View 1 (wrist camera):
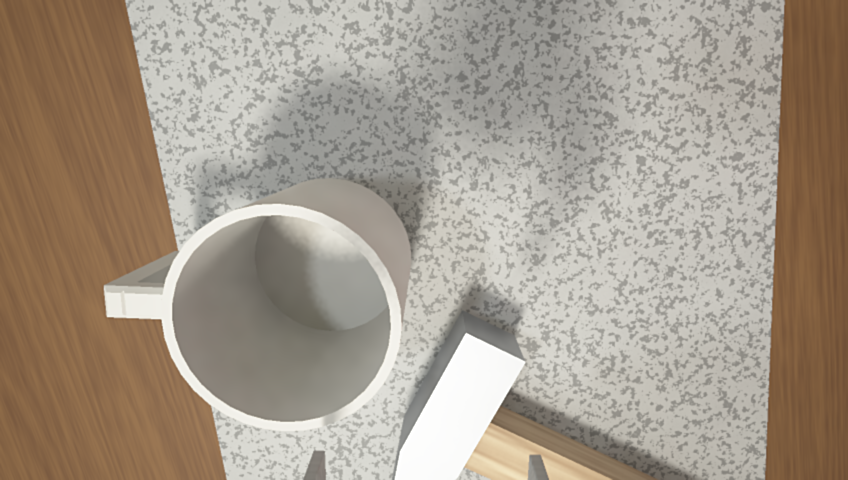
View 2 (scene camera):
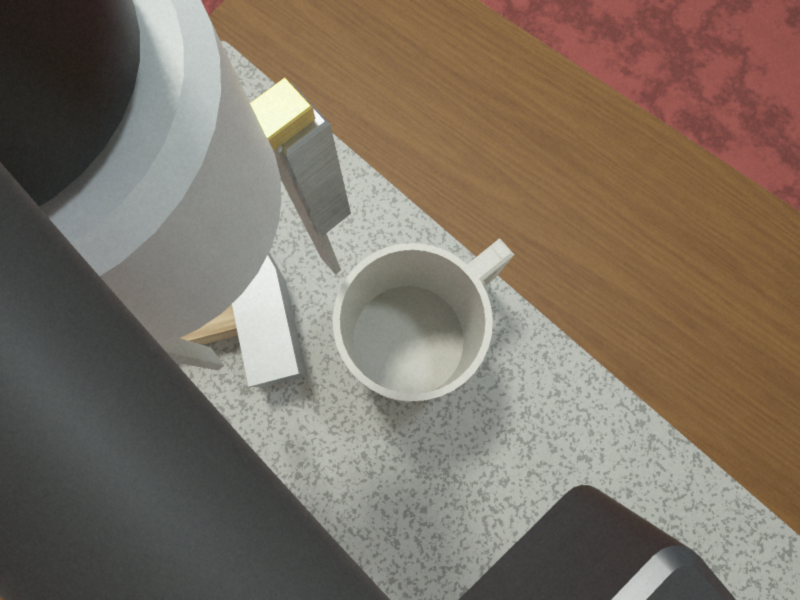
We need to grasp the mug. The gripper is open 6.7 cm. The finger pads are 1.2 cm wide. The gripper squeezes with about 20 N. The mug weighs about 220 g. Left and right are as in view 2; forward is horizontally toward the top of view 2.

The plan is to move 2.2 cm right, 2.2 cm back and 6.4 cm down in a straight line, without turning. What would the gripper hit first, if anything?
The mug
